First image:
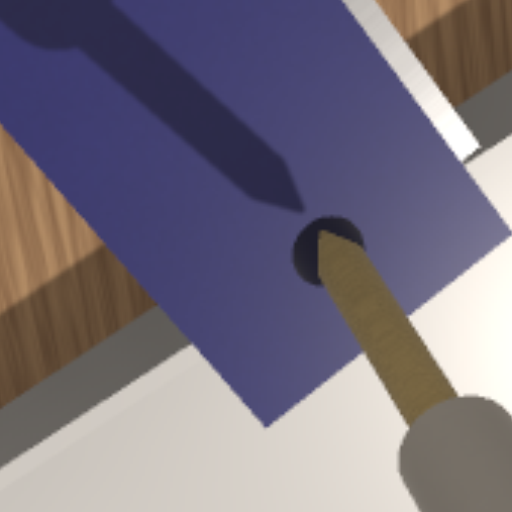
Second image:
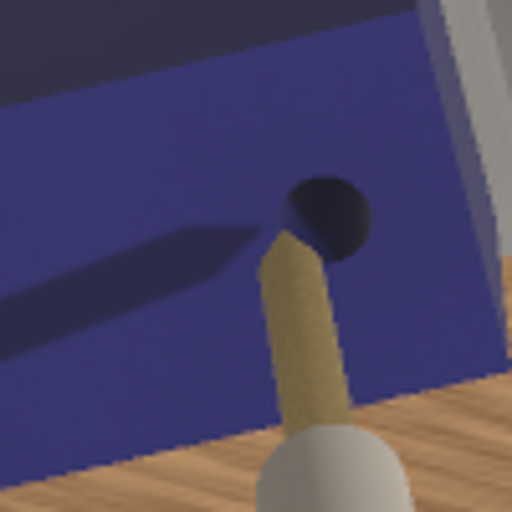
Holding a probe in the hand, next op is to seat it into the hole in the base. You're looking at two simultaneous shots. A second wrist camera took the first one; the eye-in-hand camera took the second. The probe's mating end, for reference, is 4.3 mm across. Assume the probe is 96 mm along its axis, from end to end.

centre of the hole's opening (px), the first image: (328, 251)
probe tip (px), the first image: (322, 233)
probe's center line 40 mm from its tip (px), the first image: (468, 467)
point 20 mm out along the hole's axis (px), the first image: (382, 338)
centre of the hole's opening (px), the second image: (325, 220)
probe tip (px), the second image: (283, 234)
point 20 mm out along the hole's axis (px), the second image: (322, 347)
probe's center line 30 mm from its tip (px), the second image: (320, 433)
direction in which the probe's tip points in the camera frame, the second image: [-0.11, -0.24, 0.96]
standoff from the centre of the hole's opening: 2.5 mm
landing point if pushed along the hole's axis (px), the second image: (284, 220)
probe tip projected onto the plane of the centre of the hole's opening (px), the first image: (316, 224)
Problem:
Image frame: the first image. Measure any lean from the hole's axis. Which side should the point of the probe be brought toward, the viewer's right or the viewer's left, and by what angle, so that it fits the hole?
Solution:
The viewer's right, 2.8°
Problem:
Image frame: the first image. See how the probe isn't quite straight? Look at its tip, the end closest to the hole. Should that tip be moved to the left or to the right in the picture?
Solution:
Right
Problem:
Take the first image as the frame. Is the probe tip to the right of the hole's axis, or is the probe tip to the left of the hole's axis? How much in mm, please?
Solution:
left, 1.2 mm
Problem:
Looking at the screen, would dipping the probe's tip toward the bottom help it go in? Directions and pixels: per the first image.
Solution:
Yes
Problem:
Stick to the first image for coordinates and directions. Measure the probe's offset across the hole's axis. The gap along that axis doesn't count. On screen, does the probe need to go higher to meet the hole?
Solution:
No
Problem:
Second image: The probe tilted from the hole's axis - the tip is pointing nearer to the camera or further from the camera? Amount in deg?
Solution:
further, 0.8°
